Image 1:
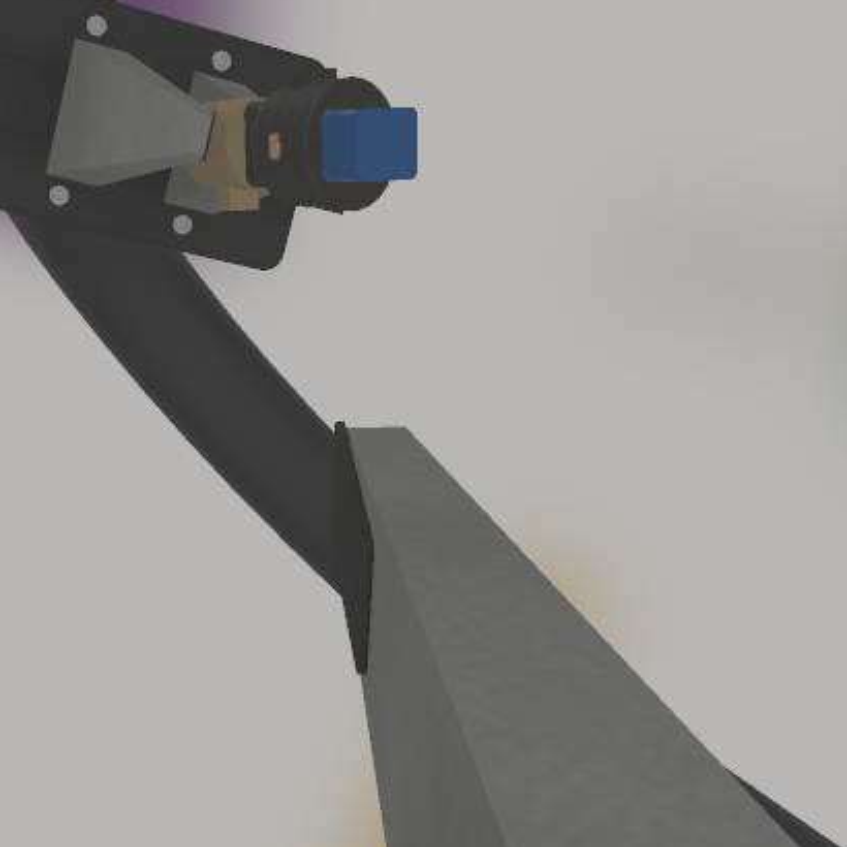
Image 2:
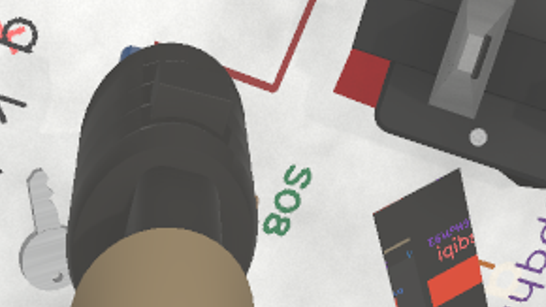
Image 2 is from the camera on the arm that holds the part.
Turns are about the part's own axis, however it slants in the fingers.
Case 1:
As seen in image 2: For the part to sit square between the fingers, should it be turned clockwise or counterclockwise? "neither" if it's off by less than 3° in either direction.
counterclockwise

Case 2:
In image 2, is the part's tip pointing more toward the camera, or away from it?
away

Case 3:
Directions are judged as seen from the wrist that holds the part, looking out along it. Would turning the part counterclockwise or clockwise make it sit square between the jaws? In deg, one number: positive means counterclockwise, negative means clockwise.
16

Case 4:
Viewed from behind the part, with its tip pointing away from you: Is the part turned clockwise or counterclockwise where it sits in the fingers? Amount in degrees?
clockwise, 16°
